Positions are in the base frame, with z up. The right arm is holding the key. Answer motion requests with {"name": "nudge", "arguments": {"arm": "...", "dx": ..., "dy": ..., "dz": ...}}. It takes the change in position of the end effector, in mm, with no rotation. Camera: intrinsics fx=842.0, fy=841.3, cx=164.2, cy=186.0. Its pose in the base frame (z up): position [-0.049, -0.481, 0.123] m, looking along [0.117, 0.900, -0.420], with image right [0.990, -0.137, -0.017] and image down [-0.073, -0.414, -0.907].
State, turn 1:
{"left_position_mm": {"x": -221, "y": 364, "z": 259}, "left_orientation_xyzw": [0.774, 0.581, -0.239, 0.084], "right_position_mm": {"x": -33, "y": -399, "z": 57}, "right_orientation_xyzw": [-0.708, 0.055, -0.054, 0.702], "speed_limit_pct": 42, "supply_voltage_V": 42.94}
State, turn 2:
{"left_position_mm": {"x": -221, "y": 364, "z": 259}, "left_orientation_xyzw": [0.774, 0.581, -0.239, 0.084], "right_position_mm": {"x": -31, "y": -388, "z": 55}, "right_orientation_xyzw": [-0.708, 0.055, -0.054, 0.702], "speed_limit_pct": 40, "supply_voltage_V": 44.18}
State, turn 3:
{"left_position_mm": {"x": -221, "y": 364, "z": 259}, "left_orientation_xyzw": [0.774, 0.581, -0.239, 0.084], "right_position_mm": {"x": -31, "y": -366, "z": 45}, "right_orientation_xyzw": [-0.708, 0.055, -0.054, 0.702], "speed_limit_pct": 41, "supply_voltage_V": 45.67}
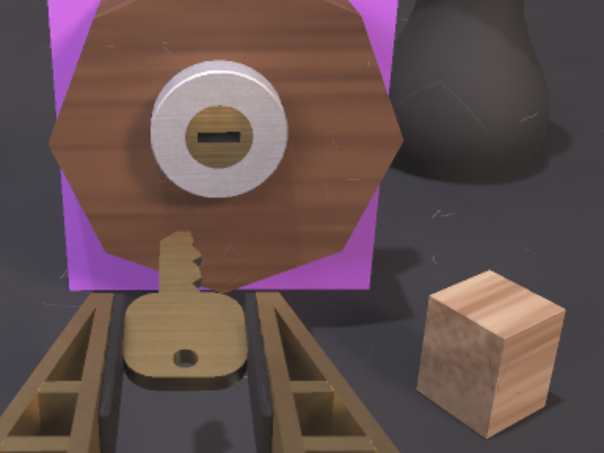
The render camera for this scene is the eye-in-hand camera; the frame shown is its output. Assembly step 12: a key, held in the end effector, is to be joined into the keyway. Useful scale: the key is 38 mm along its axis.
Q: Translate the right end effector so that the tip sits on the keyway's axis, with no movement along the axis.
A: {"name": "nudge", "arguments": {"arm": "right", "dx": 8, "dy": -1, "dz": 8}}
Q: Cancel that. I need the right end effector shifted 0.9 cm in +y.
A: {"name": "nudge", "arguments": {"arm": "right", "dx": 0, "dy": 9, "dz": 0}}
